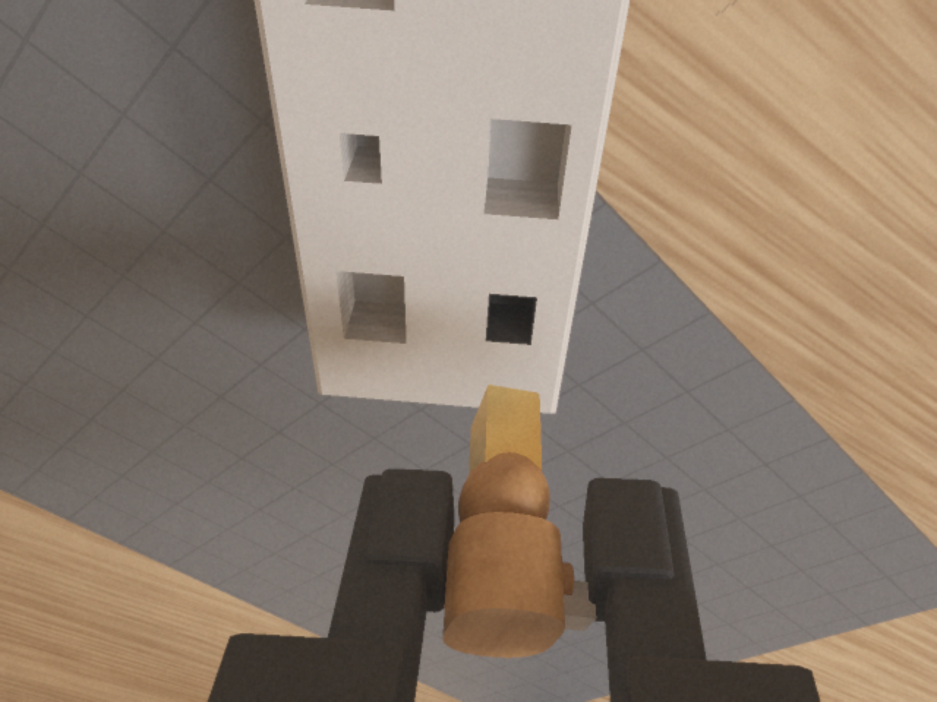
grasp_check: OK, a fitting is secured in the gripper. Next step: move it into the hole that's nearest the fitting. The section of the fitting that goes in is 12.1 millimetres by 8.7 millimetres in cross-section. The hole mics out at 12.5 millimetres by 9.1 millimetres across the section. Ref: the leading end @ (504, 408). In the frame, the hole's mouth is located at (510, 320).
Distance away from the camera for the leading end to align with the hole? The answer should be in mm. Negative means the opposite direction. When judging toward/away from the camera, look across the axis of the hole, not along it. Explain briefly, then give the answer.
Leading end at (504, 408), hole at (510, 320)
Gap along the axis ≈ 24.0 mm
Pushed straight in, it lands at (510, 313)
Its miss has a component of 6.2 px toward the camera
Scale that way ≈ 3.88 px/mm
Offset = 6.2 / 3.88 = 1.6 mm
So: 1.6
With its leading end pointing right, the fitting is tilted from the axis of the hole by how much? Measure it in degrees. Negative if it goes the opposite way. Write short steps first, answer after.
Leading end at (504, 408)
30 mm back along its center line: (502, 581)
If it were straight, that would be at (494, 571)
The difference has a component of 9.4 px right
At about 7.16 px/mm, that's 9.4 / 7.16 = 1.3 mm
Its tail end leans asin(1.3 / 30) = 2° that way, so its leading end points left
So: -2
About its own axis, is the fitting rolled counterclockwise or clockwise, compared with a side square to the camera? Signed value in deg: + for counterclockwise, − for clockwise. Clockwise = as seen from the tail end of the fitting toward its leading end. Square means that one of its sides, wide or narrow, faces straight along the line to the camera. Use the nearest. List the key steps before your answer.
Across its leading end, its midline runs from (480, 404) to (528, 412)
Square to the camera, that would run from (479, 408) to (529, 408)
So it's rolled about 14° clockwise
So: -14
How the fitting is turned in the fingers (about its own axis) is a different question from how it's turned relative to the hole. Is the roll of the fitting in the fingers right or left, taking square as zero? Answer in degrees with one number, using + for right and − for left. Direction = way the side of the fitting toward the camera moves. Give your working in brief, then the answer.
Across its leading end, its midline runs from (480, 404) to (528, 412)
Square in the fingers, that would run from (479, 408) to (529, 408)
So it's rolled about 15° right
So: 15
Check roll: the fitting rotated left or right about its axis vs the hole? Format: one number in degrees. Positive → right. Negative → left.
11
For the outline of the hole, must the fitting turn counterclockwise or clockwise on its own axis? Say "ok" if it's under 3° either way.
counterclockwise
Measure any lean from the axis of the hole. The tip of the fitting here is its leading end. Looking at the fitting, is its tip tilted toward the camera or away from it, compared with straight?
toward
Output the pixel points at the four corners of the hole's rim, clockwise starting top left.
(488, 293), (537, 297), (531, 345), (485, 341)
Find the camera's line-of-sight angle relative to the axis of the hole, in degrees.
42°
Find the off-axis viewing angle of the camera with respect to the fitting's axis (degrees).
54°
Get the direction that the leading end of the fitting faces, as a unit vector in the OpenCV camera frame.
[0.03, -0.76, 0.65]
